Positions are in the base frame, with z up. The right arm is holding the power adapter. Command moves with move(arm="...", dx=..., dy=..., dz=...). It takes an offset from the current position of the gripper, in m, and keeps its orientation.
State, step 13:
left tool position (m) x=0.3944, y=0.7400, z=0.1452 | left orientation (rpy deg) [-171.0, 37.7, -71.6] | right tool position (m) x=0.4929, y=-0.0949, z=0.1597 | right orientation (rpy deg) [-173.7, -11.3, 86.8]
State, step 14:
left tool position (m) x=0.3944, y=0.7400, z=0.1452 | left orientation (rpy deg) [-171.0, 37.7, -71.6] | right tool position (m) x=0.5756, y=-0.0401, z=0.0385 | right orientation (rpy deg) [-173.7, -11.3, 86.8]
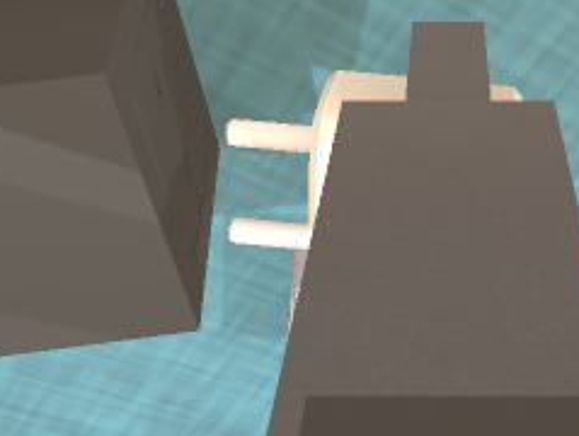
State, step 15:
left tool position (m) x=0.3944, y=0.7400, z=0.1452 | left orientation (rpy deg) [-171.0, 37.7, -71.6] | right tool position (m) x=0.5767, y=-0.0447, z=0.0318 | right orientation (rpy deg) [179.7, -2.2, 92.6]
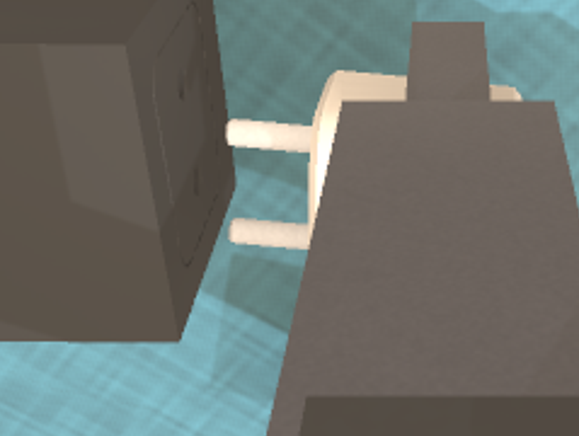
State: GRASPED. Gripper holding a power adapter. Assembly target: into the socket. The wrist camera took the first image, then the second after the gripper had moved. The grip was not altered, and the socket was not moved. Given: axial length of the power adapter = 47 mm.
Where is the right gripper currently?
x=0.5767, y=-0.0447, z=0.0318
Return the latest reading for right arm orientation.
[179.7, -2.2, 92.6]
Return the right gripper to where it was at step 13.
move(arm="right", dx=-0.0838, dy=-0.0502, dz=0.1279)
